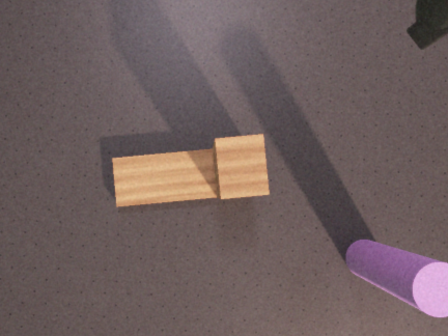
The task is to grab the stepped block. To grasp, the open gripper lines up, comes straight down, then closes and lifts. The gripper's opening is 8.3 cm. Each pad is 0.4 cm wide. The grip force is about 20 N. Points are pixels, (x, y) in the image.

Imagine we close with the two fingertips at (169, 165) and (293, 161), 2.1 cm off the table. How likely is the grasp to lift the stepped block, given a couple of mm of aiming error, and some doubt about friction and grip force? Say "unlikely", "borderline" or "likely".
likely
